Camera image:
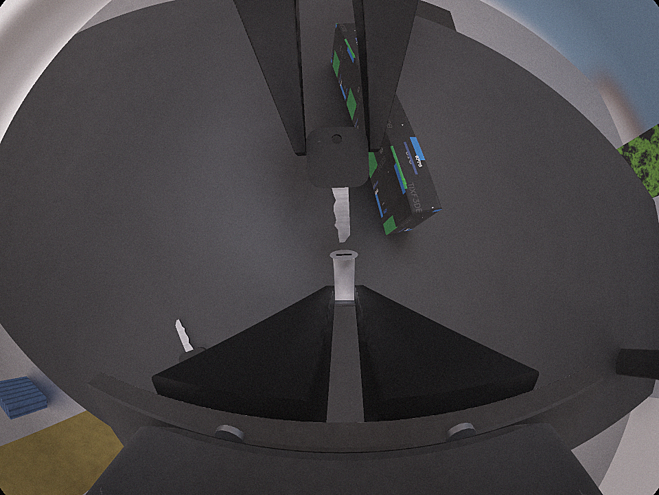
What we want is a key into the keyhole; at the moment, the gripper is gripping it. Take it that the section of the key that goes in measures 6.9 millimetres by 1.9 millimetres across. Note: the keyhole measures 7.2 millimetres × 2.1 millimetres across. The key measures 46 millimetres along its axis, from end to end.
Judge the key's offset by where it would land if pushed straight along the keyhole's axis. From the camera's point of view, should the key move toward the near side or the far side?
Toward the far side.
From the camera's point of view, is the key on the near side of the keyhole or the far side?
The near side.
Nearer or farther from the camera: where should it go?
farther
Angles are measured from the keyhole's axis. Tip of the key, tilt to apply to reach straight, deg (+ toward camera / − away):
-5°
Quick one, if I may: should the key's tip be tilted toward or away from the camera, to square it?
Away
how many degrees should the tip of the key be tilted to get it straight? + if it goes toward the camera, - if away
-5°
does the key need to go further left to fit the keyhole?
no
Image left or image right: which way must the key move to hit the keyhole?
Image right
